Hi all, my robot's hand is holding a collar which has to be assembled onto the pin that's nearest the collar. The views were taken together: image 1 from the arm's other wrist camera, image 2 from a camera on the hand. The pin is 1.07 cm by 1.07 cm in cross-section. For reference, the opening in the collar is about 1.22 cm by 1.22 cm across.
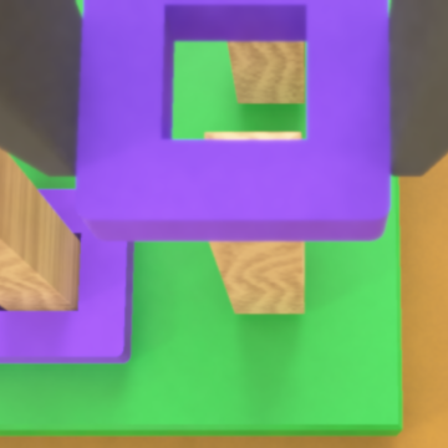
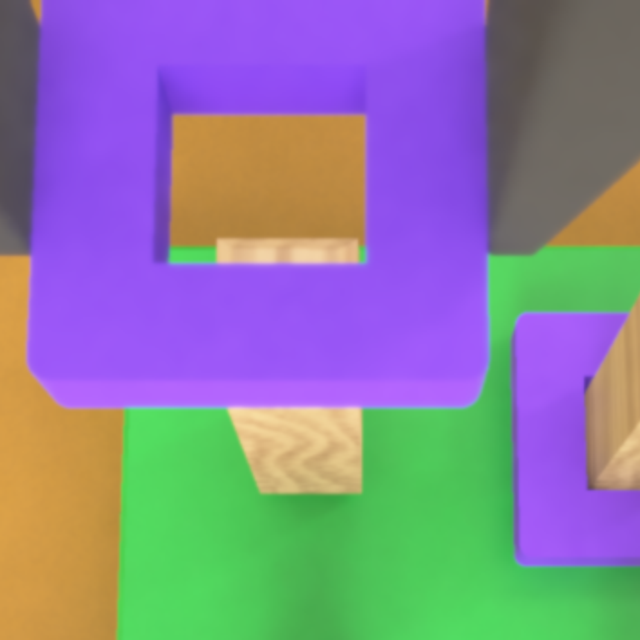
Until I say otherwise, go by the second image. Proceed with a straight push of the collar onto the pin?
Yes. It's lined up and straight, so guide it straight on.
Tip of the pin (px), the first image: (251, 173)
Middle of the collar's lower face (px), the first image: (240, 104)
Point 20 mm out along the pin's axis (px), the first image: (237, 91)
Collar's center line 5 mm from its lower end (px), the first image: (235, 78)
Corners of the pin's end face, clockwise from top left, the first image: (215, 139), (288, 139), (288, 208), (214, 208)
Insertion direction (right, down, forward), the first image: [0.00, 0.16, 0.99]
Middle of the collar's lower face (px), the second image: (268, 206)
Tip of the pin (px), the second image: (285, 299)
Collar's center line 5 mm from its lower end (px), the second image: (262, 172)
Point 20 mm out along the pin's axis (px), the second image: (265, 187)
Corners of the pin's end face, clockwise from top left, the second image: (233, 249), (339, 249), (338, 350), (231, 350)
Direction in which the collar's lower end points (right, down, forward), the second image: [0.00, 0.16, 0.99]
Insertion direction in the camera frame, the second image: [0.00, 0.17, 0.99]
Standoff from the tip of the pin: 1.73 cm
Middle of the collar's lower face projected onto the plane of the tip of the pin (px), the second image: (285, 300)
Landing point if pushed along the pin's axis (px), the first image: (252, 173)
